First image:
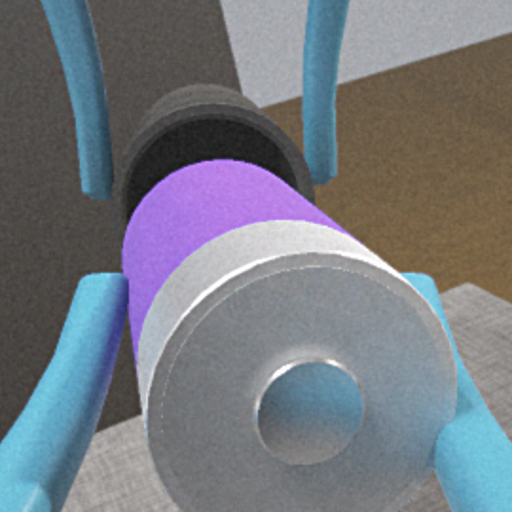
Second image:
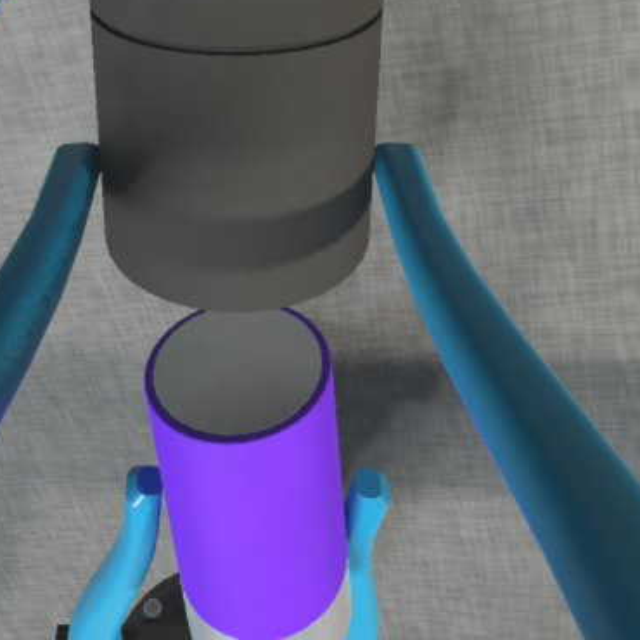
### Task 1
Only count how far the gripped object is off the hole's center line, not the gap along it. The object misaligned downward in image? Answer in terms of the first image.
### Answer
Yes

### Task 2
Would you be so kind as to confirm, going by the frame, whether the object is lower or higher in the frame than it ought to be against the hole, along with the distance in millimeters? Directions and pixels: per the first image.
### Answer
Lower, 3 mm

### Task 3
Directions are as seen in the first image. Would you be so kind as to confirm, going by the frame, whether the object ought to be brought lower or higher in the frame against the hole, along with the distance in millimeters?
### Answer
Higher, 3 mm

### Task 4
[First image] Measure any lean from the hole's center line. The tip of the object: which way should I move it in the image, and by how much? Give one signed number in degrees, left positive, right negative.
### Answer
-6°

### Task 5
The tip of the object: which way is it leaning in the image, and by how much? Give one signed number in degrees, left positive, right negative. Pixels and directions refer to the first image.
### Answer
6°
